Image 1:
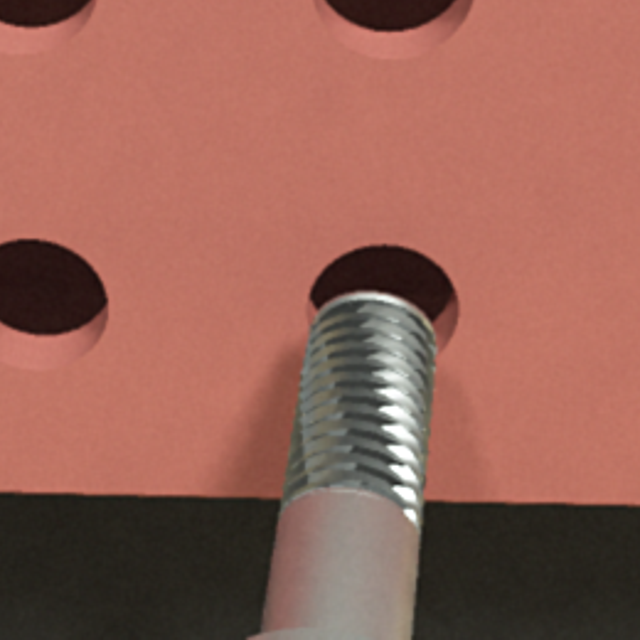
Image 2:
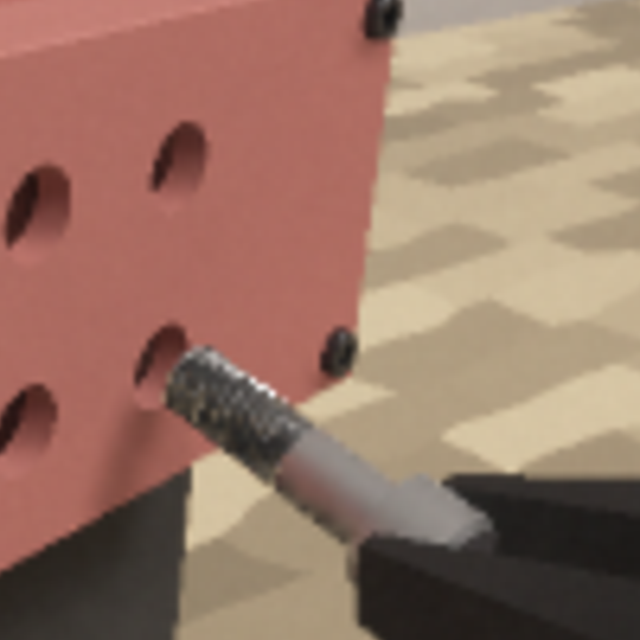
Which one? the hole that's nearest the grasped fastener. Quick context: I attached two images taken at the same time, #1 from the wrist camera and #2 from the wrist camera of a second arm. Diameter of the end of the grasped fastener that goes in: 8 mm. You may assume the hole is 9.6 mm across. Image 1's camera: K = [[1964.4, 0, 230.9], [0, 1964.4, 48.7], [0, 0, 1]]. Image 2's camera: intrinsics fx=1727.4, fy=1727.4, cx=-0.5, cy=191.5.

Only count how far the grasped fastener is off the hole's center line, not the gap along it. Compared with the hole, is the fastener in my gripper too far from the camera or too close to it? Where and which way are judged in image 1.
It's too close to the camera.
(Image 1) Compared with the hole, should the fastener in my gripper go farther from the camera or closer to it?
It should go farther from the camera.
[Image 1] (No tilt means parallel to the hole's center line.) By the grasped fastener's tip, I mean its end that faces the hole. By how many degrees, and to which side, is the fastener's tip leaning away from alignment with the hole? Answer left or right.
7 degrees, right
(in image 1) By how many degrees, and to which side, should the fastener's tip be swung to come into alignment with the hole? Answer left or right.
7 degrees, left
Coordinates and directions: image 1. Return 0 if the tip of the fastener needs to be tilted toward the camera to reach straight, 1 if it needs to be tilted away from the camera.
1
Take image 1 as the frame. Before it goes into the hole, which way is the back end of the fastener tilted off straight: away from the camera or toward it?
The back end is tilted 12° away from the camera.
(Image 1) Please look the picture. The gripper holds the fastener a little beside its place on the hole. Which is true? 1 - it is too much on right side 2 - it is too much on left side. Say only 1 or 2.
2
